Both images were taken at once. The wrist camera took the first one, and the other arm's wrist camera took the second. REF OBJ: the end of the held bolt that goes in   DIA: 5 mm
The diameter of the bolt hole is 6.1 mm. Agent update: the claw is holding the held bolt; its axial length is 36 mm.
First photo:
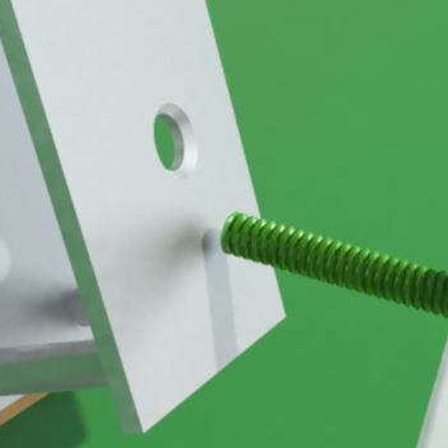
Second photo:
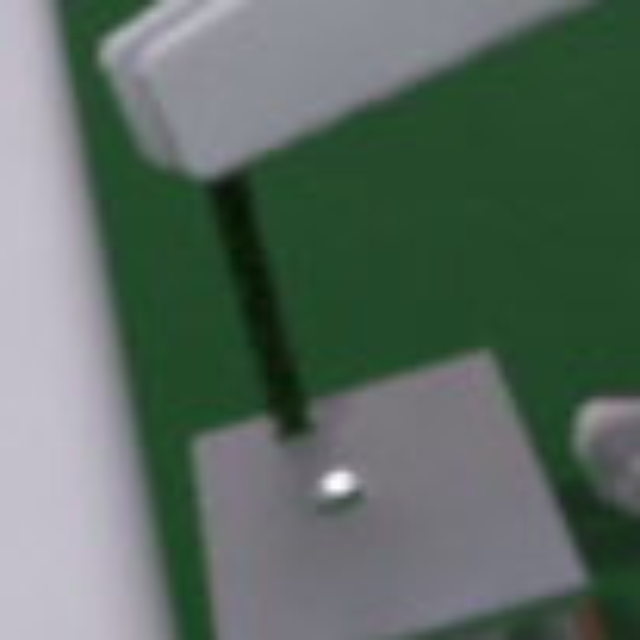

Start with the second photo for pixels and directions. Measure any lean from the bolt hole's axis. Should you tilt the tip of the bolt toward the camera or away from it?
away

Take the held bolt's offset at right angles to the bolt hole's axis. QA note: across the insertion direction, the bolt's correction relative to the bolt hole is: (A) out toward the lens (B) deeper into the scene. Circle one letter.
A

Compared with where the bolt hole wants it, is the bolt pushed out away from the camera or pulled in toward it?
Pushed out

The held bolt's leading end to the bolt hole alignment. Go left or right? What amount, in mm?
2.1 mm right

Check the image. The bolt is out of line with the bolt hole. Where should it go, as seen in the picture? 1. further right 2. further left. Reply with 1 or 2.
1
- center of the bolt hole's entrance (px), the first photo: (176, 141)
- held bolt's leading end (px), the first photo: (230, 232)
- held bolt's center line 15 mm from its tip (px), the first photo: (357, 269)
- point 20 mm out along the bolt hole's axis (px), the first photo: (351, 116)
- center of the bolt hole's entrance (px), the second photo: (335, 494)
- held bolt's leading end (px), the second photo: (296, 440)
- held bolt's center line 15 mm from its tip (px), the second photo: (257, 295)
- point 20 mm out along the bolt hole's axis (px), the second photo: (278, 307)
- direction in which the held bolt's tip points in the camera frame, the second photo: [0.27, 0.96, 0.03]
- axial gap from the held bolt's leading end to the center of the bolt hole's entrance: 2.0 mm
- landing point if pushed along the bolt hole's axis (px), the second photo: (302, 458)
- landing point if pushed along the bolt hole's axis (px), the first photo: (213, 234)
